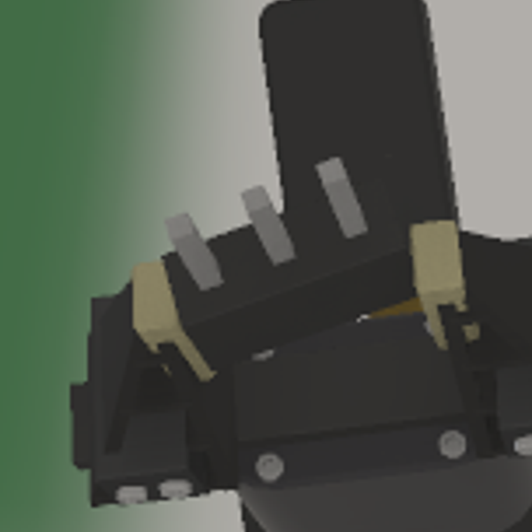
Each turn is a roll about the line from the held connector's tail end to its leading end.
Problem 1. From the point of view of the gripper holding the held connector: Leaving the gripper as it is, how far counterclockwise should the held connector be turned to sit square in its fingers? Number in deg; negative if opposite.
13
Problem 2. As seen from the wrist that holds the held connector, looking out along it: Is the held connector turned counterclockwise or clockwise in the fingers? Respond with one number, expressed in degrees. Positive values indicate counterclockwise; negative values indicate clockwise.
-13
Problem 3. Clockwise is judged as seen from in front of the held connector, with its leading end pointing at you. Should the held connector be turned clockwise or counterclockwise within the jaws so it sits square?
Clockwise
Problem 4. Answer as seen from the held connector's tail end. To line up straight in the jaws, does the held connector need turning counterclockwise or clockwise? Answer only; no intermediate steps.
Counterclockwise
